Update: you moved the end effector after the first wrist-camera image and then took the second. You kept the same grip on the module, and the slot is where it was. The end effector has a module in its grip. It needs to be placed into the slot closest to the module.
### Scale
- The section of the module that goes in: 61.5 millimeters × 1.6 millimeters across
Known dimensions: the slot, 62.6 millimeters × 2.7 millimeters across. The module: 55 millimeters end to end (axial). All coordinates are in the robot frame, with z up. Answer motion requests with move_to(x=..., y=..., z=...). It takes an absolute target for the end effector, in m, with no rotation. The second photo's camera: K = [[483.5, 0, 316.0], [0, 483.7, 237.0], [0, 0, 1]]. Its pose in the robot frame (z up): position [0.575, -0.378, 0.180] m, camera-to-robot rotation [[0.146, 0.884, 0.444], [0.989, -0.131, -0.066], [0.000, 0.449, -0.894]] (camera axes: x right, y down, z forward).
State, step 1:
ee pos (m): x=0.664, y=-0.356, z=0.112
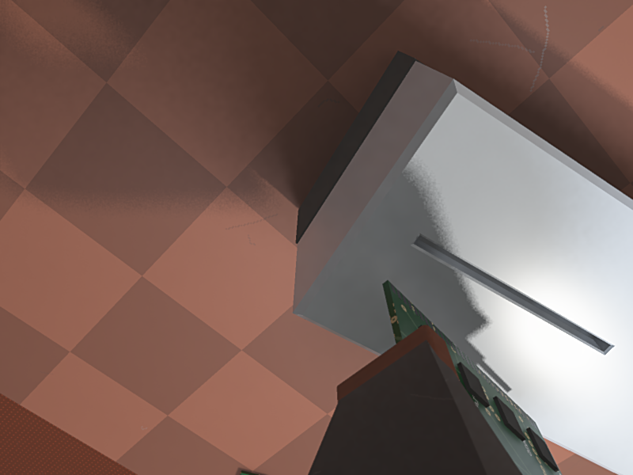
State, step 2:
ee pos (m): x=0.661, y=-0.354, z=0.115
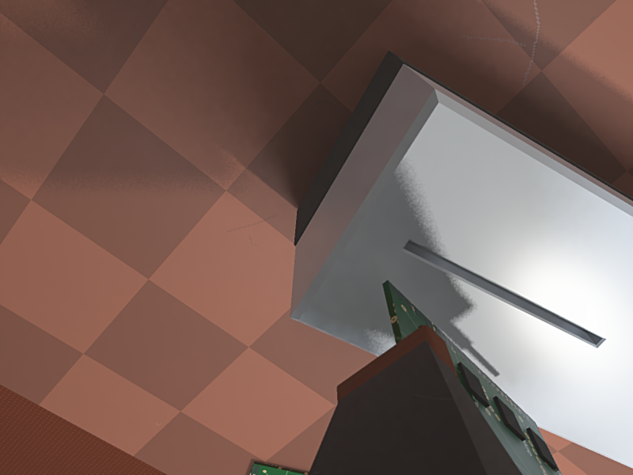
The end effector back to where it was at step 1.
move_to(x=0.664, y=-0.356, z=0.112)
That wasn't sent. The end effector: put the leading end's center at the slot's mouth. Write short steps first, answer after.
Now at x=0.661, y=-0.354, z=0.115
Move by x=-0.009, y=0.014, z=-0.010
x: 0.661 - 0.009 = 0.652
y: -0.354 + 0.014 = -0.340
z: 0.115 - 0.010 = 0.105
Answer: move_to(x=0.652, y=-0.340, z=0.105)
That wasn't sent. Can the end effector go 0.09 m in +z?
move_to(x=0.661, y=-0.354, z=0.205)
